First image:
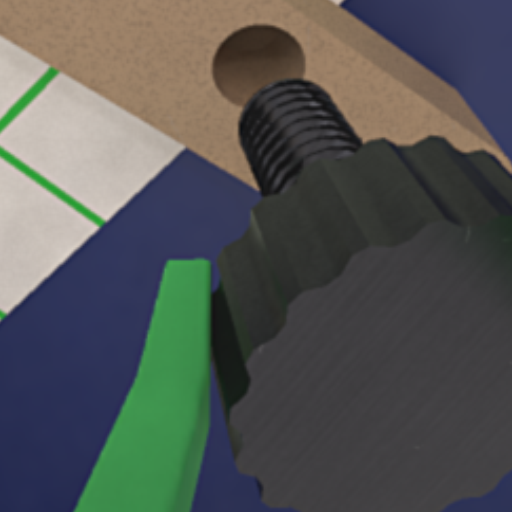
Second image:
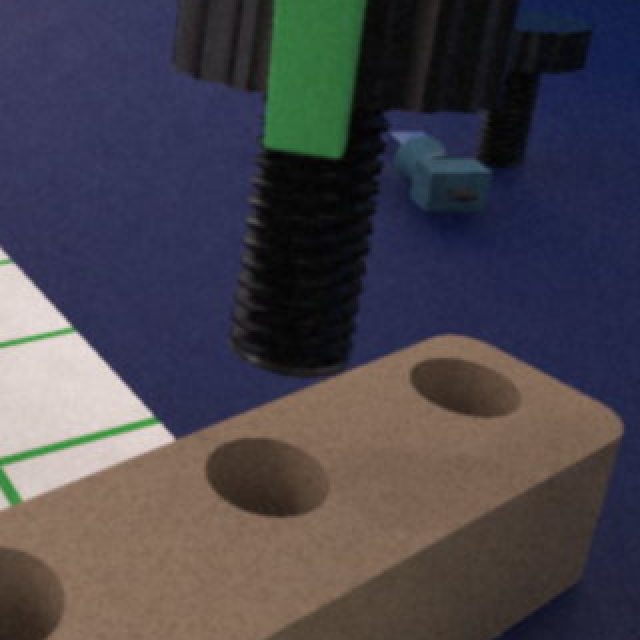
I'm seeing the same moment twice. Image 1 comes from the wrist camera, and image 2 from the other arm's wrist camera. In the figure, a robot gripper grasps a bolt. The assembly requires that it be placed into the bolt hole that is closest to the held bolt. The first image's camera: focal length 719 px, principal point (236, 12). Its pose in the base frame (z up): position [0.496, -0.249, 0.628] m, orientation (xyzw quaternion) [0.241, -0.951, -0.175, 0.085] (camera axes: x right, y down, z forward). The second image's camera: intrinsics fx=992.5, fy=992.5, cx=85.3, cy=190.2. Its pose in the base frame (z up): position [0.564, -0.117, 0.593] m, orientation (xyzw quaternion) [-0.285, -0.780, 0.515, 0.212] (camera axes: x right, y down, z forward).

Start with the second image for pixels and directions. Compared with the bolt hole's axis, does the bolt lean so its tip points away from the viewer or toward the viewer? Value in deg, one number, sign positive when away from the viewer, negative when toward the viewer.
-8.3
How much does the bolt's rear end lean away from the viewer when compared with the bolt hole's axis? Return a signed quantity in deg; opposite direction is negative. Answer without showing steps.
8.3
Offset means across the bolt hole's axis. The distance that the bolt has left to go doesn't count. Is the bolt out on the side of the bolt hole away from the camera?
Yes
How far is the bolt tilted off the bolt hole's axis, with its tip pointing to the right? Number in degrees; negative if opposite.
-1.3
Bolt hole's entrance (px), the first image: (259, 67)
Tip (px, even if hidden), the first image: (285, 121)
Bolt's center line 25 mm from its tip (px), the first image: (330, 202)
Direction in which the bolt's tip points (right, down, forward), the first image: [-0.22, -0.38, 0.90]
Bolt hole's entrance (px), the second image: (267, 475)
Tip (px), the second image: (287, 353)
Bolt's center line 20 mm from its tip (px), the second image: (306, 235)
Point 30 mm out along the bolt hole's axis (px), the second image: (287, 317)
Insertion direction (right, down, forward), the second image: [-0.04, 0.92, 0.38]
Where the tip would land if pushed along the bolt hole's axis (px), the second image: (272, 466)
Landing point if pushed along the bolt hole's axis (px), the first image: (271, 69)
